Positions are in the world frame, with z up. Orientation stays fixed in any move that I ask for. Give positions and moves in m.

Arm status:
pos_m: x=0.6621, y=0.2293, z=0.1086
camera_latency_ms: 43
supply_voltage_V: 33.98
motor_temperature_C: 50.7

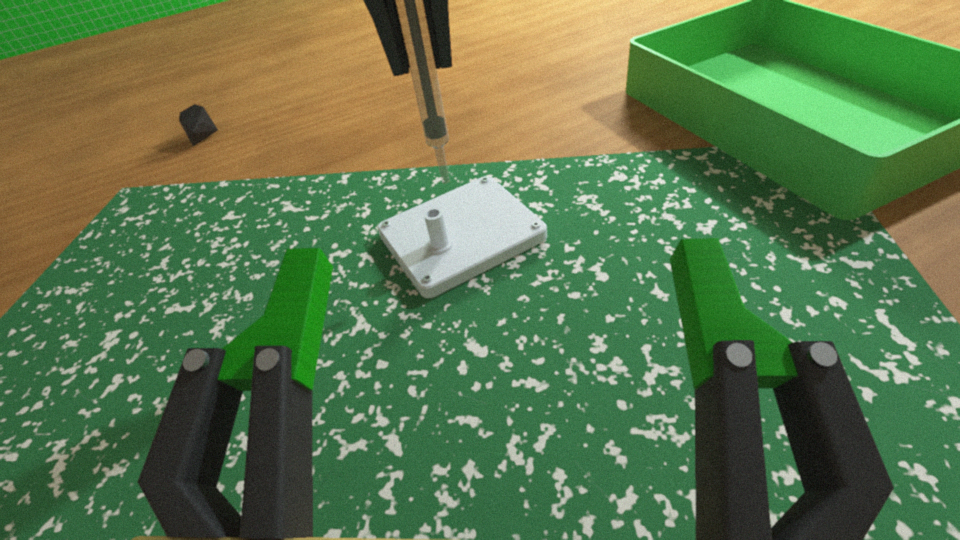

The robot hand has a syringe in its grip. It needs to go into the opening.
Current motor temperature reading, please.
50.7 C

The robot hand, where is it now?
x=0.6621, y=0.2293, z=0.1086
